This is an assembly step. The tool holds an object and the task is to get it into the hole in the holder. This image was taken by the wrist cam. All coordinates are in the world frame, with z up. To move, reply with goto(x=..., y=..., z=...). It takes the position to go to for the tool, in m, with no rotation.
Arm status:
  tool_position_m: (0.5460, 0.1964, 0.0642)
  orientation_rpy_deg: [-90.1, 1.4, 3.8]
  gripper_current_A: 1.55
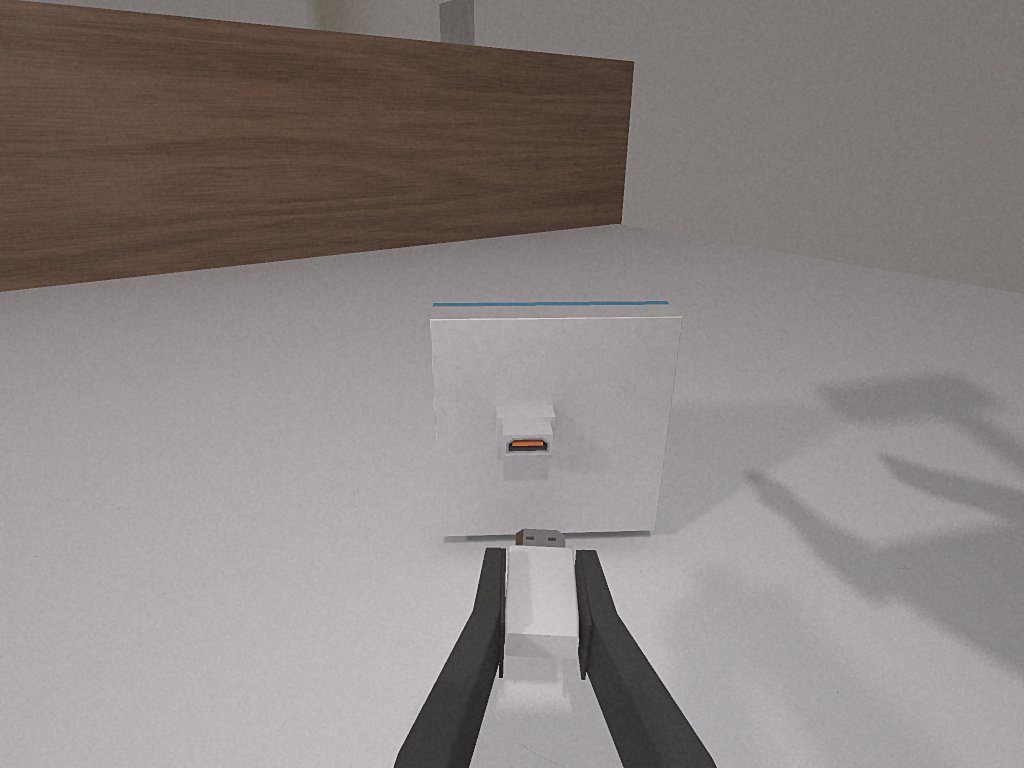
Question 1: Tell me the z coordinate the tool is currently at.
0.0642
